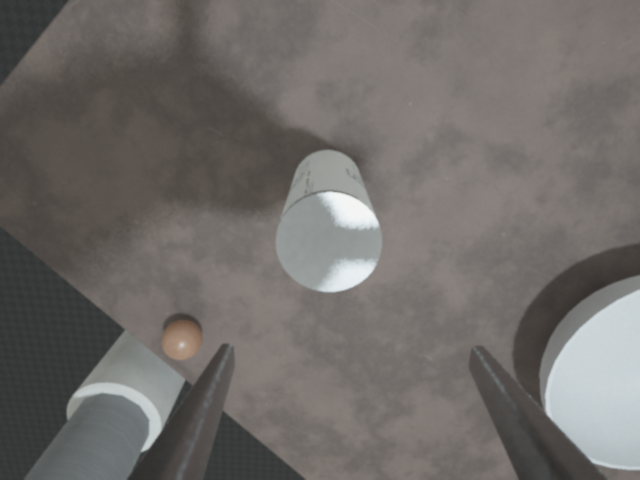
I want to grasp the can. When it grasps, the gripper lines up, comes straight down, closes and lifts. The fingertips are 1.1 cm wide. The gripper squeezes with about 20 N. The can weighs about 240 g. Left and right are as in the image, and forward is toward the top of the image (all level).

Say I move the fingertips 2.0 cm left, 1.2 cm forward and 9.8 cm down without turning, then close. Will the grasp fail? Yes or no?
No
